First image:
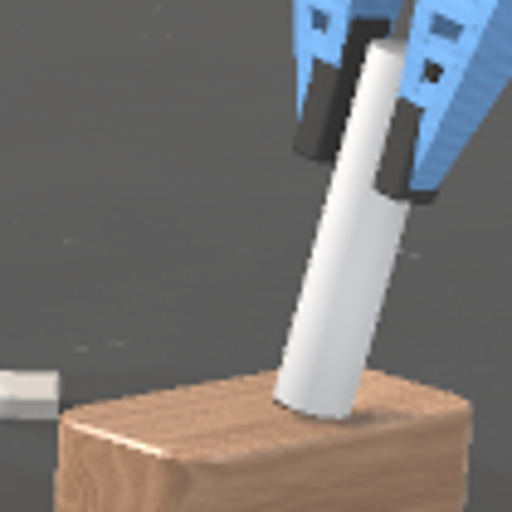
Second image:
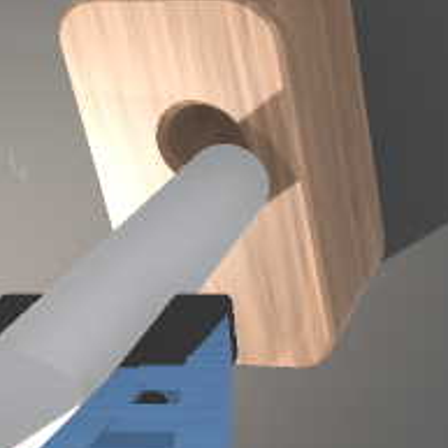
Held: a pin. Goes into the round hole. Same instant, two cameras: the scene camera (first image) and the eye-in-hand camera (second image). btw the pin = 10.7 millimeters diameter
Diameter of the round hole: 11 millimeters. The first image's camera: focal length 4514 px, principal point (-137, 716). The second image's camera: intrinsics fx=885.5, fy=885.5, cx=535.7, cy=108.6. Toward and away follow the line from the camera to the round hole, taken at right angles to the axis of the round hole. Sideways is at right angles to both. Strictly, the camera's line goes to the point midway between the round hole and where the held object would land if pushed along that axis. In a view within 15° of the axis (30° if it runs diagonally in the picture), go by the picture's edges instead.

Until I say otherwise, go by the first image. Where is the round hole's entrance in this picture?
(319, 403)

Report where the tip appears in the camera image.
(312, 403)

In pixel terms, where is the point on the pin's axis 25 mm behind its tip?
(361, 227)

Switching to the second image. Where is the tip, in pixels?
(228, 182)

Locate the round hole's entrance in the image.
(203, 145)

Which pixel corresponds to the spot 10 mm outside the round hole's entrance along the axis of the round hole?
(163, 182)

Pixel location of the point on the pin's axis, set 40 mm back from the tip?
(77, 349)

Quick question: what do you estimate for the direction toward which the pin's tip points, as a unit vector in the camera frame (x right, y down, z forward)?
[-0.01, -0.28, 0.96]

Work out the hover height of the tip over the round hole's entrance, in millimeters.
1.2 mm

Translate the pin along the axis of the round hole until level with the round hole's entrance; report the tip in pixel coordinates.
(232, 178)

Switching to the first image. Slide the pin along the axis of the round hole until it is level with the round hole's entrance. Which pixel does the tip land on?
(311, 412)

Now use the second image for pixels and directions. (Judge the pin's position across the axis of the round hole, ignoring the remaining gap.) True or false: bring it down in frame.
False

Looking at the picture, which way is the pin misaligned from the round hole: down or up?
Down

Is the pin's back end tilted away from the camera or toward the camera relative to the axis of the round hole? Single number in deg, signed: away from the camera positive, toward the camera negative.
-11

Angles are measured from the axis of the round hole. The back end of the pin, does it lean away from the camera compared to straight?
No

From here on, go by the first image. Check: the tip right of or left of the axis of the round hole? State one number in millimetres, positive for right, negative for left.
-1.0
